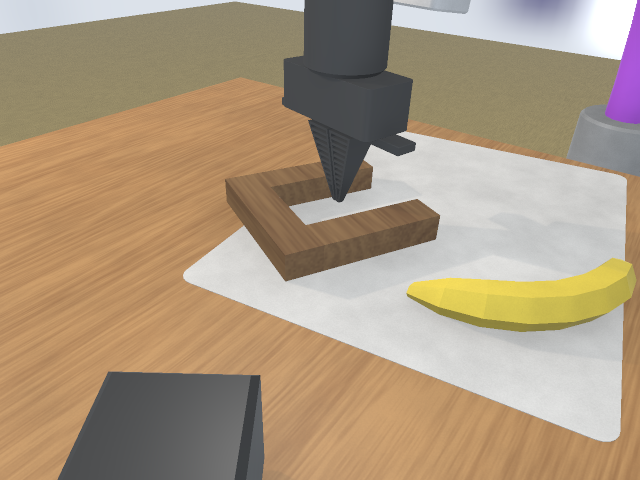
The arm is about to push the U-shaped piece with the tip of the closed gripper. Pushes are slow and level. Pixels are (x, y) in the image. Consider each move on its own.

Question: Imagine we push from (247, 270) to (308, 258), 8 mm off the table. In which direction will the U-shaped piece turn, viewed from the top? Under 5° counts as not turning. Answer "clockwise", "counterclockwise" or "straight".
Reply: counterclockwise

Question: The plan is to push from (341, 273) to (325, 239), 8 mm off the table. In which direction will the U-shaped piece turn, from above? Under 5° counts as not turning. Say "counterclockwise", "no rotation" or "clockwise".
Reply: no rotation

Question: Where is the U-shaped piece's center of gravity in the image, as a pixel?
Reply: (315, 210)

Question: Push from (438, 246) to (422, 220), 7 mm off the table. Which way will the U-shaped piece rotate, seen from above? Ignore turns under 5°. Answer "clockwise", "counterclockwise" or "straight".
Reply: counterclockwise

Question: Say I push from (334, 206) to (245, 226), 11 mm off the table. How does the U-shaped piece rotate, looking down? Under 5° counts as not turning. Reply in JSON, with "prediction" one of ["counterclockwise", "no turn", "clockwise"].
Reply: {"prediction": "no turn"}

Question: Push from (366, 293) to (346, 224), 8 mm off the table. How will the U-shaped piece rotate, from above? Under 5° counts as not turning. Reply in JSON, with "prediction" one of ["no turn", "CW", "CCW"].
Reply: {"prediction": "CCW"}

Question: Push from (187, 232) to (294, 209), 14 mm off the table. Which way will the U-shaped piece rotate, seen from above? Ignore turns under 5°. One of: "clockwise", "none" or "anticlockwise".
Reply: none

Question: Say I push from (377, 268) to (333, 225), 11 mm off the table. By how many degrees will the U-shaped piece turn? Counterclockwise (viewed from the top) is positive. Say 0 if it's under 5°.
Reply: 0

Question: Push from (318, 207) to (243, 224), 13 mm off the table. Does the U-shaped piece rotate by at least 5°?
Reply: No

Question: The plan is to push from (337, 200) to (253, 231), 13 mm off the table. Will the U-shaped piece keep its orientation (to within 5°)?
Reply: Yes.
